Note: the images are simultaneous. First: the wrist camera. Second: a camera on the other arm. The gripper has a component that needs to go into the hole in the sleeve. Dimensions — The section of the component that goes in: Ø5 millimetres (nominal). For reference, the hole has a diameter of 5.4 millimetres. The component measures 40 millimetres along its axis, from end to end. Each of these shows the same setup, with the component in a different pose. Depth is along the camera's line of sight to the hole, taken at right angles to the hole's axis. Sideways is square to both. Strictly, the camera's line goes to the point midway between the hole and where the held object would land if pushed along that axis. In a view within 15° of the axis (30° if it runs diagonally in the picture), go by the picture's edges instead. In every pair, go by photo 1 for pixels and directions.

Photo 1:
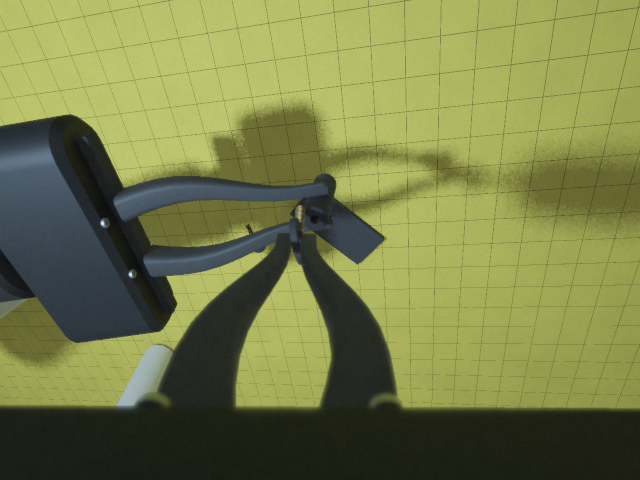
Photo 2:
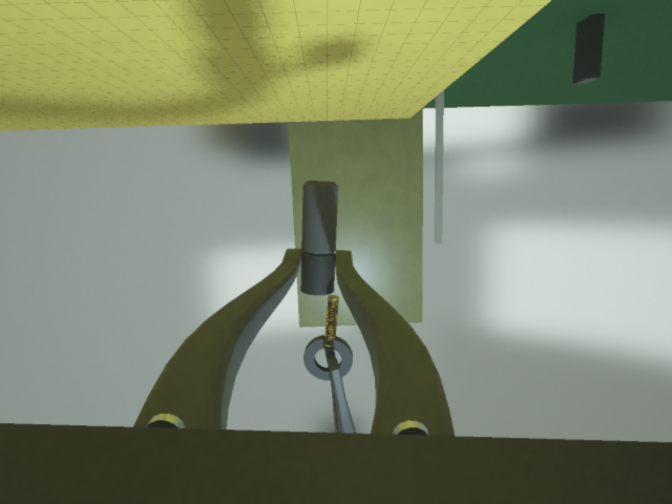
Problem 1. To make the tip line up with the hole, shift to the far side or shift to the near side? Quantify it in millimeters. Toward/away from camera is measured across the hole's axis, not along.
far side, 4 mm
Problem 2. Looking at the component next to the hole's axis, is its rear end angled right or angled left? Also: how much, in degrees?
right, 9°
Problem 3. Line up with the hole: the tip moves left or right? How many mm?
right, 9 mm
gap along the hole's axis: 0 mm

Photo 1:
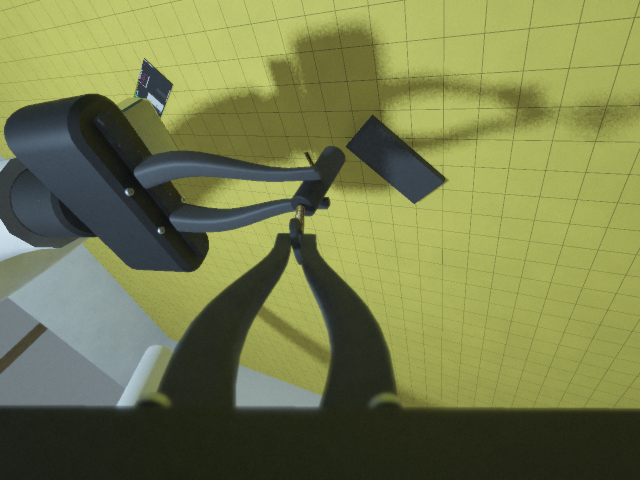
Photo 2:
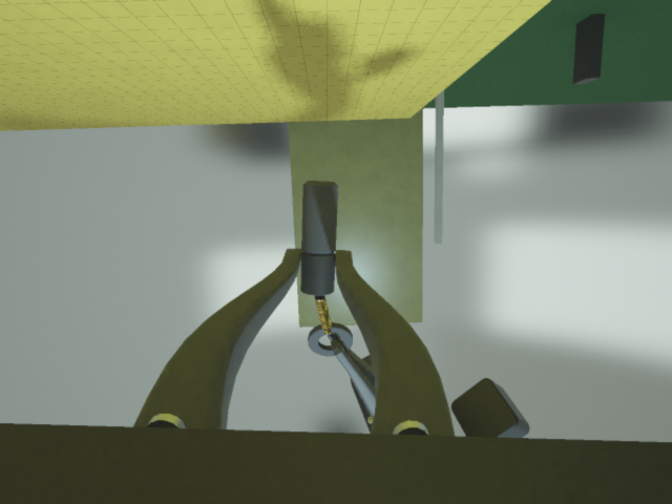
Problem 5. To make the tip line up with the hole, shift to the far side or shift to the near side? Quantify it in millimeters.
far side, 1 mm
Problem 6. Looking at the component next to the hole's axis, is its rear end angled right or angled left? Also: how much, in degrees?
right, 14°
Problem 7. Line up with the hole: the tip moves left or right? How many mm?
0 mm
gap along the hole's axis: 3 mm

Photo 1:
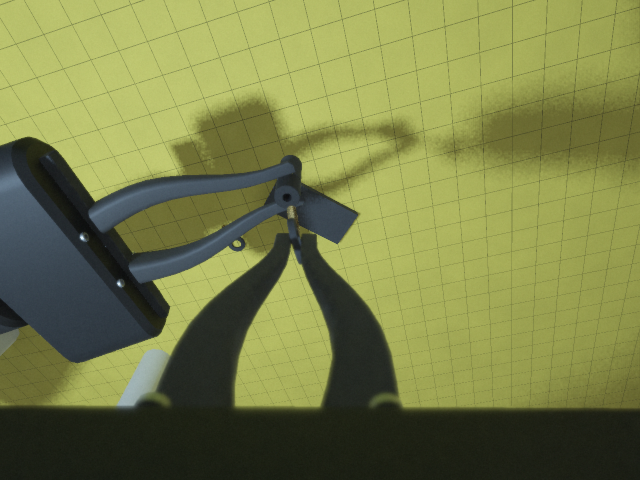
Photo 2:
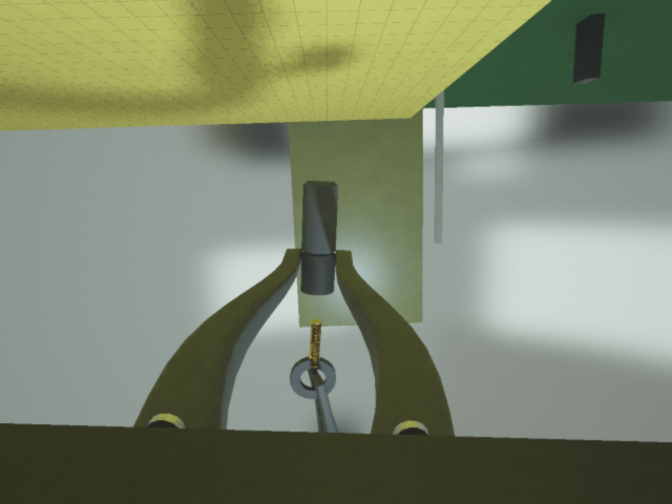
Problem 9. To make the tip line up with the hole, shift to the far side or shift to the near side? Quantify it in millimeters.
far side, 1 mm
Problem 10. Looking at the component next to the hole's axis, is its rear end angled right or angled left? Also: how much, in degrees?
right, 7°
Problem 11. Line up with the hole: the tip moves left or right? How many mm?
left, 3 mm
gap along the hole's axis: 15 mm
